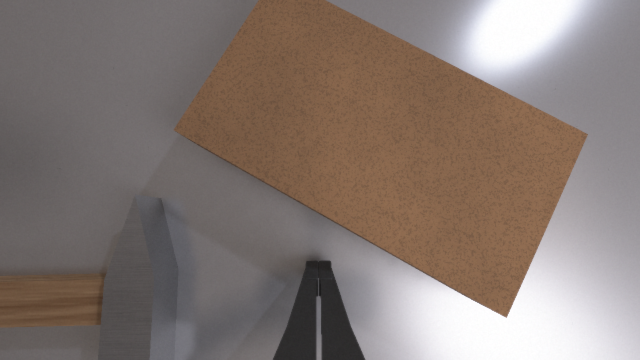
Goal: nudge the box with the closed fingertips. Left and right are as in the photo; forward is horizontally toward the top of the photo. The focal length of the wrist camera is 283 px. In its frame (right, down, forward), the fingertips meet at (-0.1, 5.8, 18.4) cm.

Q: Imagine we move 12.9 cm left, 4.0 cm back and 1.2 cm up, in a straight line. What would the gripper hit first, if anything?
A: The hammer

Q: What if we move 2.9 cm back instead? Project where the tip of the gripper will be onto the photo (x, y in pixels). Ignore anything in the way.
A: (318, 316)
